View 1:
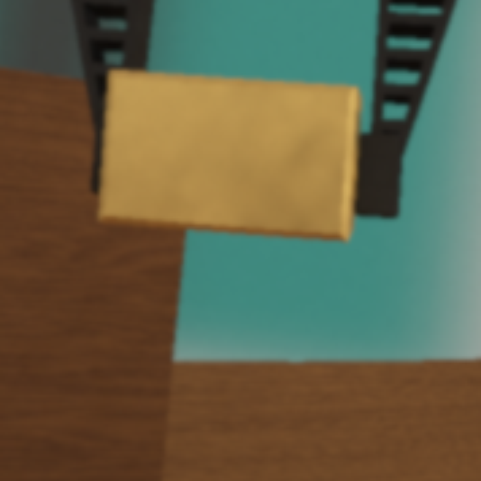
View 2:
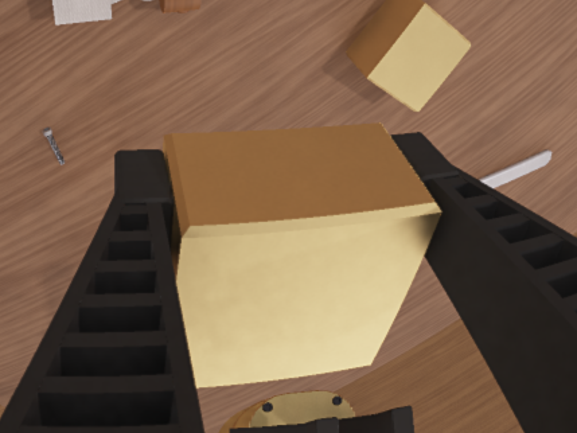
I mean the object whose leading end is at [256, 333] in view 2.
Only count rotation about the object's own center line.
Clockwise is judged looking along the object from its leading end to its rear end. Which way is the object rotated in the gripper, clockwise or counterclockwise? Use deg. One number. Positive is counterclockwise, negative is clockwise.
0
